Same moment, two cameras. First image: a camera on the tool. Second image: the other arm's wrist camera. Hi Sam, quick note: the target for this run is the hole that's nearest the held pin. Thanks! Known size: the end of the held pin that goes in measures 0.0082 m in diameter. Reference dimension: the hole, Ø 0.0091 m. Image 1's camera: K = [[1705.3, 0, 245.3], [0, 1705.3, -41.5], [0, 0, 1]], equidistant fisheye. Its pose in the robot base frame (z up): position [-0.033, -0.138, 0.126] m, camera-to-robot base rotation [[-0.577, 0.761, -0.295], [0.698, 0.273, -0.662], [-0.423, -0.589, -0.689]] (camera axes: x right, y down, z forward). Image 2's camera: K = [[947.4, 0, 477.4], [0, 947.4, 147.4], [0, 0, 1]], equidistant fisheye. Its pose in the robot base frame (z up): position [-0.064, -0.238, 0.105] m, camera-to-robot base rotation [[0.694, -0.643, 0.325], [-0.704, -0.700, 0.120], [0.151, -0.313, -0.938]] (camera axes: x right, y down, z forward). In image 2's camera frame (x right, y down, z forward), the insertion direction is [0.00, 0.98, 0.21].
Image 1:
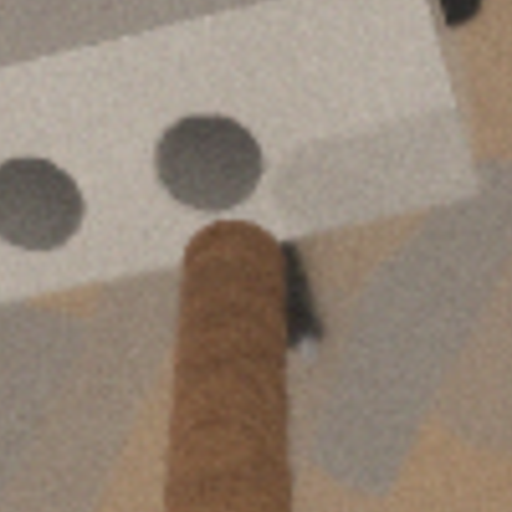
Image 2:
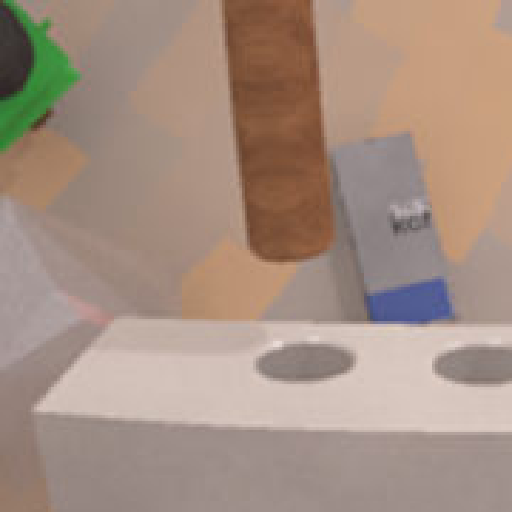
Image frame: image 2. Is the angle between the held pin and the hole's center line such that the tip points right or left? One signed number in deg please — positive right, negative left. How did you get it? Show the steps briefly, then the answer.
Tip at (293, 251)
20 mm back along its center line: (270, 35)
If it were straight, that would be at (284, 35)
The difference has a component of 14.3 px left
At about 11.19 px/mm, that's 14.3 / 11.19 = 1.3 mm
Its back end leans asin(1.3 / 20) = 4° that way, so its tip points right
Answer: 4
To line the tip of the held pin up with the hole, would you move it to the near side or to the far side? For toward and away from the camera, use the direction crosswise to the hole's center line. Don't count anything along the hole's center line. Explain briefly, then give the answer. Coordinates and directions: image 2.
Image 2: tip at (293, 251), hole at (304, 359)
Image 1: tip at (232, 259), hole at (209, 165)
Let g be the gap along the axis, d the offset away from image 2's camera, and s the offset to the right in image 2
s ≈ -0.4 mm
In image 2 it looks 10.0 mm out along the axis: 0.91 g + 0.42 d = 10.0
In image 1 it looks 3.5 mm across the axis (right is positive): 0.64 d - 0.77 s = 3.5
Solving: g = 8.7 mm, d = 5.0 mm
Answer: near side
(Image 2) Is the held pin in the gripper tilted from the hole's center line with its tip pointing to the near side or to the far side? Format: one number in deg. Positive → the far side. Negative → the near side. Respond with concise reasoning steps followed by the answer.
If it were straight, the held pin would be seen about 72° from end-on
It's seen about 74° from end-on
Its back end leans 74 - 72 = 2° to the far side, so its tip points to the near side
Answer: -2
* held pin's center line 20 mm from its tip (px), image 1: (229, 392)
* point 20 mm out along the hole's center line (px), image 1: (183, 279)
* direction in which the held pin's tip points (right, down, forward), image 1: [0.00, -0.31, 0.95]
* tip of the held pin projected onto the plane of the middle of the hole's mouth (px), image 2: (298, 337)
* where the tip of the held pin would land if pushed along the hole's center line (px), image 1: (241, 211)
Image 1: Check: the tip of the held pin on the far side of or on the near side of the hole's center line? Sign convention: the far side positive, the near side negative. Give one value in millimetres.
3.7
